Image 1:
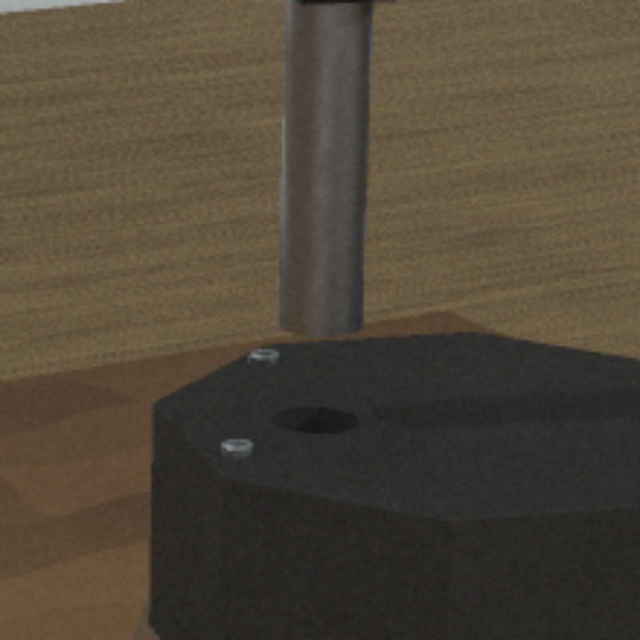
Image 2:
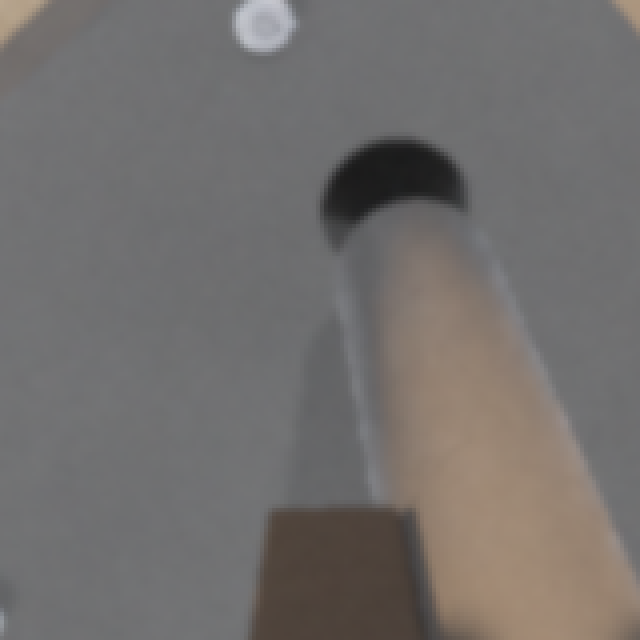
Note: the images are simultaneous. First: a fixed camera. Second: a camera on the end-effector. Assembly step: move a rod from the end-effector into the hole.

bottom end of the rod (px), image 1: [320, 324]
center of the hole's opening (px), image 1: [315, 420]
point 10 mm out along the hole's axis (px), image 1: [317, 358]
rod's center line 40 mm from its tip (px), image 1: [327, 71]
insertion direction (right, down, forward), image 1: [-0.02, 0.97, 0.22]
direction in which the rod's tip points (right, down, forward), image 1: [-0.02, 0.97, 0.22]
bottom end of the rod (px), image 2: [415, 276]
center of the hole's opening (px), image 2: [395, 209]
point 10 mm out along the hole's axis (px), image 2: [408, 250]
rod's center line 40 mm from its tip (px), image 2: [493, 534]
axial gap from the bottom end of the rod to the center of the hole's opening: 15.3 mm
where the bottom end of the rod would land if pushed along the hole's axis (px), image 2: [395, 211]
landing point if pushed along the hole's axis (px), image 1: [317, 420]
